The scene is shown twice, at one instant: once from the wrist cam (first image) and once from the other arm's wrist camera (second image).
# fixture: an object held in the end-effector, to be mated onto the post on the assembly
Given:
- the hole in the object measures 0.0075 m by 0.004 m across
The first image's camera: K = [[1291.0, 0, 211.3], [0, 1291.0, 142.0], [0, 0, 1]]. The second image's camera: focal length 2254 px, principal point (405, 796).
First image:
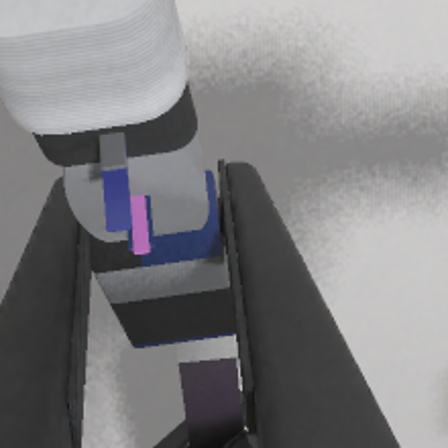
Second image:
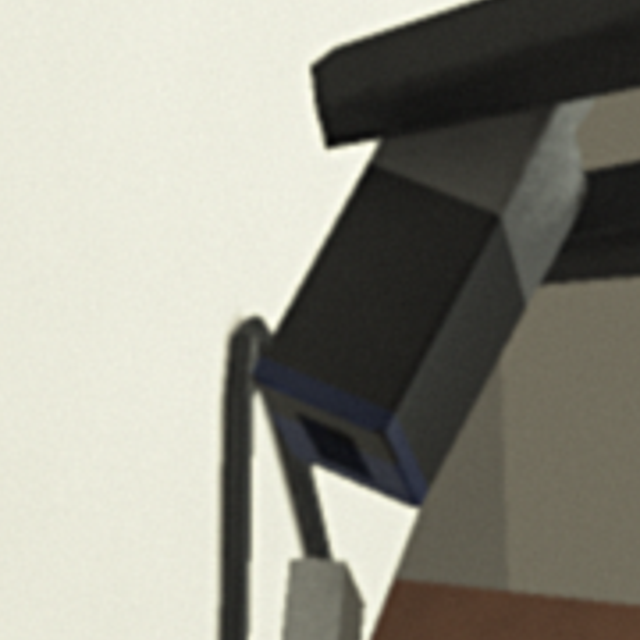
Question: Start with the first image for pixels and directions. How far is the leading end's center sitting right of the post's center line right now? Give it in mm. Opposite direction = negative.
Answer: -1.9
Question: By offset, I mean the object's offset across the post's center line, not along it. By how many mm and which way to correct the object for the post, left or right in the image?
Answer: 1.9 mm right
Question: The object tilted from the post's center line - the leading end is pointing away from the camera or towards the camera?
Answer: away
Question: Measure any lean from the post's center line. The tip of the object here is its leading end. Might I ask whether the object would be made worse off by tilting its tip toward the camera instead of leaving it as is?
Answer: No
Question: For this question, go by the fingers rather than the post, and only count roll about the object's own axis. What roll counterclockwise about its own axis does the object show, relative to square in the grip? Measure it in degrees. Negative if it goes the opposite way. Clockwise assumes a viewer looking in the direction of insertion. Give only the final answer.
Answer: +1.9
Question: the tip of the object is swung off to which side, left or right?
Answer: right
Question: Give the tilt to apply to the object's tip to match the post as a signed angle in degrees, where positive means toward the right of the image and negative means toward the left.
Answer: -4.7°
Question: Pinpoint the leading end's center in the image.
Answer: (184, 303)
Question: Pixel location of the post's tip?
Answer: (206, 349)
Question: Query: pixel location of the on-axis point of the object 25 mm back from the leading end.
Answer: (151, 216)
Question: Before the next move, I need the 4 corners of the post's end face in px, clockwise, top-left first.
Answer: (176, 341), (234, 335), (236, 357), (178, 363)
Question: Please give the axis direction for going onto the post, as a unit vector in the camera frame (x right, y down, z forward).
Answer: [0.08, 0.77, 0.63]
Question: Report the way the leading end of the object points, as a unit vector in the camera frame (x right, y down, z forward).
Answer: [0.11, 0.45, 0.89]
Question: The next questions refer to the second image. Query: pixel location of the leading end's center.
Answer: (335, 447)
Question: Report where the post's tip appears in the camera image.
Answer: (328, 581)
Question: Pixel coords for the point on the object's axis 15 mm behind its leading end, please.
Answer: (446, 241)
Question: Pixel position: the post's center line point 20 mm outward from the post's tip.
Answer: (358, 292)
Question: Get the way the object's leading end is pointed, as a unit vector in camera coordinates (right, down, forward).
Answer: [-0.46, 0.88, -0.13]
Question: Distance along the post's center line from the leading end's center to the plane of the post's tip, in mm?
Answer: 8.2 mm
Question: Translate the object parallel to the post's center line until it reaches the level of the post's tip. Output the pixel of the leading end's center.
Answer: (322, 569)
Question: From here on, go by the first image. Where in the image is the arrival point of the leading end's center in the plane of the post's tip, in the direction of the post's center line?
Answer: (190, 350)
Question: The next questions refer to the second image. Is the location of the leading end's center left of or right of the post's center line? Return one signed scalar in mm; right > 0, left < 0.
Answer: -0.4
